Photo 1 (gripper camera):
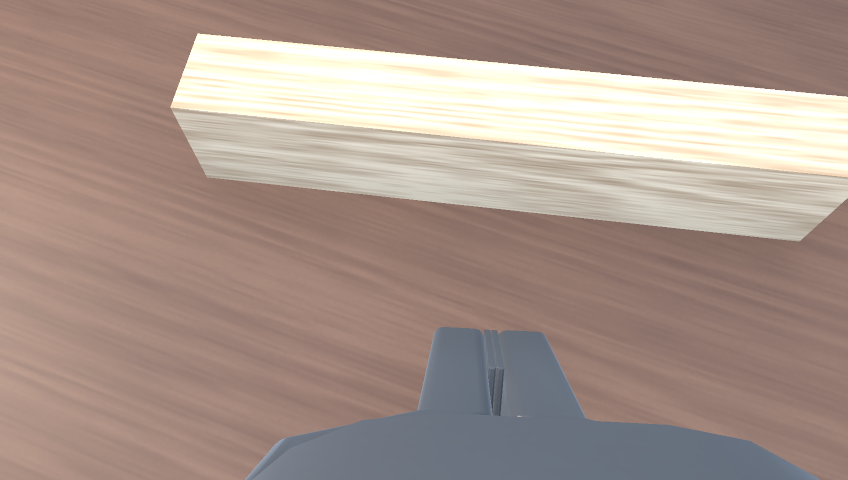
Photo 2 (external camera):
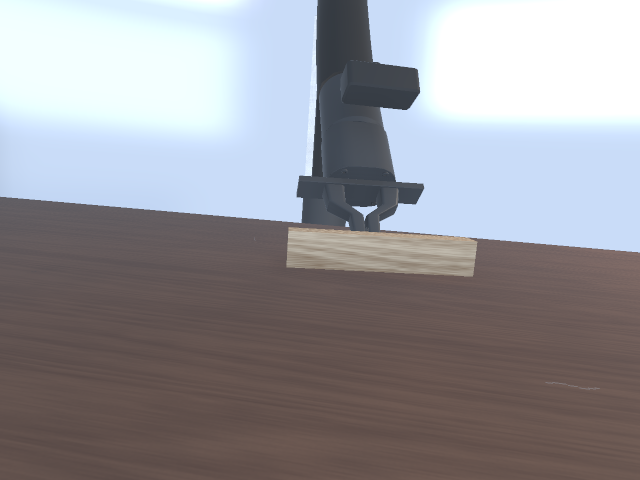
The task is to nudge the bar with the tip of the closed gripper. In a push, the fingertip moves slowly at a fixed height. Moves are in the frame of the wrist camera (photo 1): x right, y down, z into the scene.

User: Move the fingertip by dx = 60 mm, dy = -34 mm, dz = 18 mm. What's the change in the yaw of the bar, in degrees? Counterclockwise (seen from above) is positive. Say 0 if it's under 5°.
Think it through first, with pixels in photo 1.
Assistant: The push goes from (488, 361) to (777, 177).
In photo 1, it goes mostly right.
The center of mass is at (505, 140). Projected to the push's height, it's at (503, 152).
The push's line passes below the center of mass.
Pushing right, below the center of mass, turns it counterclockwise.
Answer: 10

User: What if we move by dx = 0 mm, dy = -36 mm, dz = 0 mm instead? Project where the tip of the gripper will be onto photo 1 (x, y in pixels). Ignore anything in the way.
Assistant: (488, 154)

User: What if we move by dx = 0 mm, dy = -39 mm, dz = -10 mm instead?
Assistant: (494, 130)
